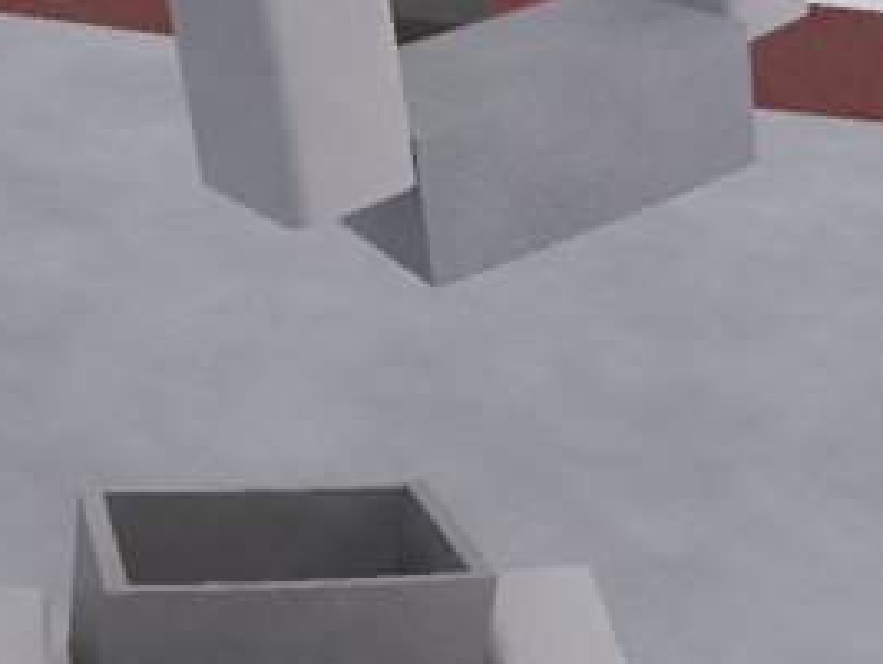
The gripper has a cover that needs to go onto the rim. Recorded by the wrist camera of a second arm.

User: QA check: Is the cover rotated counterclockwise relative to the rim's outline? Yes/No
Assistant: Yes
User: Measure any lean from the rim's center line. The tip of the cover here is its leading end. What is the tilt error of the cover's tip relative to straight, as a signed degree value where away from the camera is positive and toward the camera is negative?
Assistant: +10.9°
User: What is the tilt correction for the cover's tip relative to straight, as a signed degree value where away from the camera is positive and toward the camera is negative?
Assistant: -10.9°
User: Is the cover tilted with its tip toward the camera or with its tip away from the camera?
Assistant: It's tilted 10.9° with its tip away from the camera.
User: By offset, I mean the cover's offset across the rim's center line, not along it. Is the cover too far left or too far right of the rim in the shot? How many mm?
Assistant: Right, 21 mm
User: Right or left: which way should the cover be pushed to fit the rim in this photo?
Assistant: It should be pushed to the left.
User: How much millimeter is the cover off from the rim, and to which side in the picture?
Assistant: 21 mm to the right
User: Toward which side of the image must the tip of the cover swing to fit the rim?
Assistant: Left
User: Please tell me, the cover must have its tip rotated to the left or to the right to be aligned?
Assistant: To the left.
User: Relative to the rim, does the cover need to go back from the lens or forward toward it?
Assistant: Forward toward the lens, 30 mm.
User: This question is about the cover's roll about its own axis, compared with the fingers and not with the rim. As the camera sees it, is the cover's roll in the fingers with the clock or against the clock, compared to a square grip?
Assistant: with the clock
